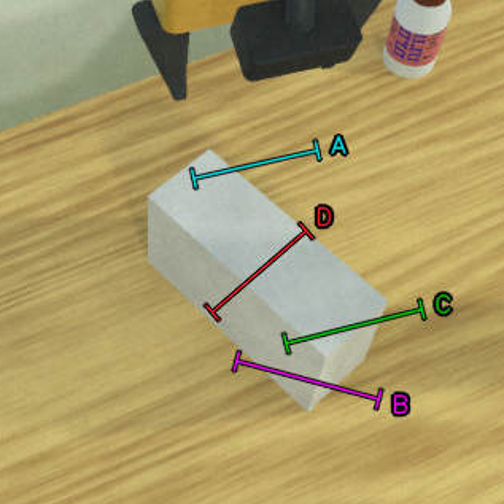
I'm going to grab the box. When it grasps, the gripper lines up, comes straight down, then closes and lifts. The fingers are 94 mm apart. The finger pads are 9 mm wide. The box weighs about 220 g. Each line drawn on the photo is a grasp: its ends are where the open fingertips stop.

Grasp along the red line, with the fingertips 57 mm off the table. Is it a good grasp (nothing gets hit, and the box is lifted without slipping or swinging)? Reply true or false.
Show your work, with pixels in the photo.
Open fingertips: [212, 312] and [306, 230]
Way in: clear.
The fingers overlap it by 33 mm from their tips.
Width at the pads: 58 mm
Once gripped, the pads press on it head-on.
Weight: about 220 g
Center of mass: [258, 279], 2 mm horizontally from the middle of where it's gripped
The pads can hold that.
Answer: true
